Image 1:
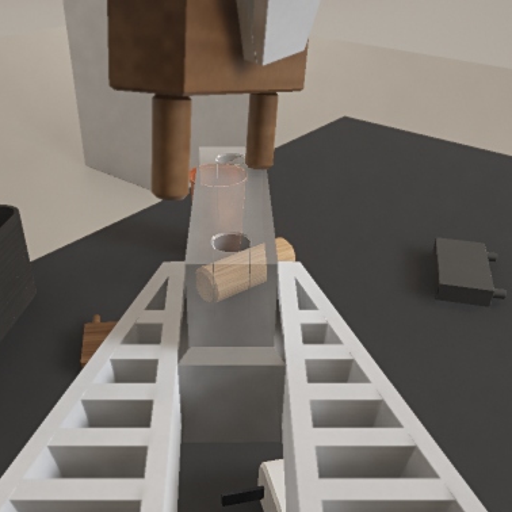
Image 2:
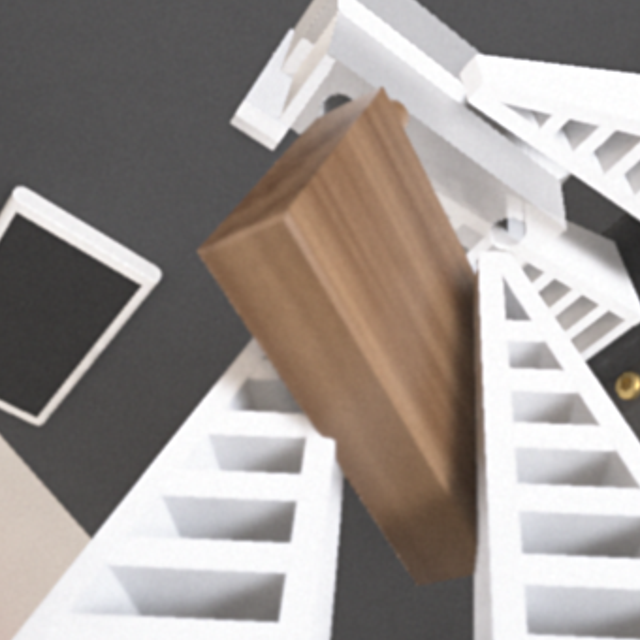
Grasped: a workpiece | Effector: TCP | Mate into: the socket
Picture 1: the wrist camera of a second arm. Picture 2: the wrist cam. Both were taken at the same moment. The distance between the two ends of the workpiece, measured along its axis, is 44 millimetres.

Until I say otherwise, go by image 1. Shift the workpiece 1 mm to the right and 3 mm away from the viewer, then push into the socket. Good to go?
No. Tilt the workpiece's back end 4° to the left and 13° toward the viewer, pivoting on its leading end. Roll it 24° anticlockwise, as seen from its back end. Then make that move, and push it straight in.
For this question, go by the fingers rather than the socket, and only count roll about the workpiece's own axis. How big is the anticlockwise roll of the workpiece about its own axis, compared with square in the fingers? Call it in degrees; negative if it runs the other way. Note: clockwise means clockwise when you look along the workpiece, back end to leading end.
29
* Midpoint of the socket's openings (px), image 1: [231, 194]
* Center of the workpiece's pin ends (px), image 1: [220, 180]
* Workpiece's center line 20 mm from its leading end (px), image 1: [229, 7]
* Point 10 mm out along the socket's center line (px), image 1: [231, 121]
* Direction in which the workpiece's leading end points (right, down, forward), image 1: [-0.06, 0.91, 0.40]
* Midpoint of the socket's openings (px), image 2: [428, 176]
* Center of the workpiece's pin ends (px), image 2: [442, 214]
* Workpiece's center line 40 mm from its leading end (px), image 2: [370, 401]
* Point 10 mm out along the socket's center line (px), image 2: [425, 222]
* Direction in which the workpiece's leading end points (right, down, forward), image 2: [0.20, -0.56, 0.80]
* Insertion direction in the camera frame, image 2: [0.06, -0.71, 0.70]
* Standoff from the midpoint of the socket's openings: 4 mm
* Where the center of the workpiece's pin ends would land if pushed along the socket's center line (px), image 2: [442, 198]
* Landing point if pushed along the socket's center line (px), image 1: [221, 205]
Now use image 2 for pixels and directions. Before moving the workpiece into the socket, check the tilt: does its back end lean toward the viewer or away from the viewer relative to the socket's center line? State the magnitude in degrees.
Toward, 10°
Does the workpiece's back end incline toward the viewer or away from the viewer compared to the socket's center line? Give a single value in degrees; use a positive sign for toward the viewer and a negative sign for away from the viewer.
10
